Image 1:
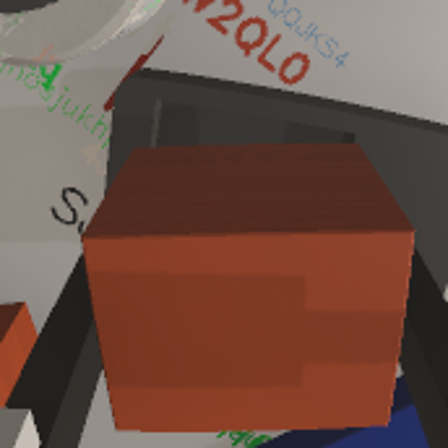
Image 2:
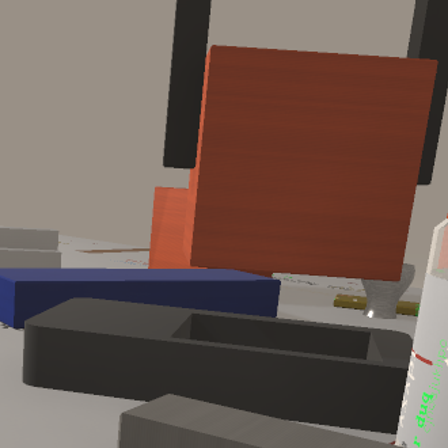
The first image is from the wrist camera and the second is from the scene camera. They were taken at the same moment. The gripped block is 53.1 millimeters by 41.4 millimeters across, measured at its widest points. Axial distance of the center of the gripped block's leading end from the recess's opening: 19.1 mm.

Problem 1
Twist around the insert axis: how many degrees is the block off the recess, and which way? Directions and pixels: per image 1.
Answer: 11°, counterclockwise
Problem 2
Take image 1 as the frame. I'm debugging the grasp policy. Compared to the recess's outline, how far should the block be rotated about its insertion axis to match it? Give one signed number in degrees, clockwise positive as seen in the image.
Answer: 11°
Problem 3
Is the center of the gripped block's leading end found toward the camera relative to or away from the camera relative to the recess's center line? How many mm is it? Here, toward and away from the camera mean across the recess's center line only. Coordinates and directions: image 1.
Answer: 2.3 mm away
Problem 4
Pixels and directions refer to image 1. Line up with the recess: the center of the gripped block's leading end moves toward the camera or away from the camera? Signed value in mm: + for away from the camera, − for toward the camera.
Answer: -2.3
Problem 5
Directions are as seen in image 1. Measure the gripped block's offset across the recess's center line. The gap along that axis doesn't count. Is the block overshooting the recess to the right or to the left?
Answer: right
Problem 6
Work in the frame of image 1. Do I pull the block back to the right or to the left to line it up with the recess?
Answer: left
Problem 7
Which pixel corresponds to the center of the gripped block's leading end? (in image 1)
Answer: x=247, y=224
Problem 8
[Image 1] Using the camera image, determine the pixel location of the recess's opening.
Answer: x=243, y=189
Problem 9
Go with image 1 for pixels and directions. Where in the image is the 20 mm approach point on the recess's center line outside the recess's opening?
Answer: x=243, y=217
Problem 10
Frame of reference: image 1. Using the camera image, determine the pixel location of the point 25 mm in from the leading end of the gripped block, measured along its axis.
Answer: x=248, y=271
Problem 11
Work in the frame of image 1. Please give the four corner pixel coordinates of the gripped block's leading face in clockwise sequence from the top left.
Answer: x=134, y=147, x=357, y=142, x=348, y=294, x=149, y=298
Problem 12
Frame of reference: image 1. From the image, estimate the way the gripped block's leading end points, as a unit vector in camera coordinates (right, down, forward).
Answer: [-0.02, -0.46, 0.89]
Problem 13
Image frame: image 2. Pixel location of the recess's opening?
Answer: x=276, y=334
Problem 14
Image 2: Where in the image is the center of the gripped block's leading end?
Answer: x=281, y=265
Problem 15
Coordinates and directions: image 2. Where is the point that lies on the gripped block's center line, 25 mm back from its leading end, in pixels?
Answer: x=293, y=171
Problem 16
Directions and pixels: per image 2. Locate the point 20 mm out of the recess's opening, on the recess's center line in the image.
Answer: x=286, y=263
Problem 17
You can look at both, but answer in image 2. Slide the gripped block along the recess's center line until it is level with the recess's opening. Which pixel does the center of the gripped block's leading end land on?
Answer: x=272, y=332
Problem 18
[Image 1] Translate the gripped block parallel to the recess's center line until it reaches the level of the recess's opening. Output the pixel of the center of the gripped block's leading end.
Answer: x=247, y=196
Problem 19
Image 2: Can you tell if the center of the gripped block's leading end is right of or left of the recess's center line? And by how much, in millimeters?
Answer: 1.3 mm left
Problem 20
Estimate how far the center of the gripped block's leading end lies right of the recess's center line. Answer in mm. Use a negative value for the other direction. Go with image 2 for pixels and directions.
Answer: -1.3
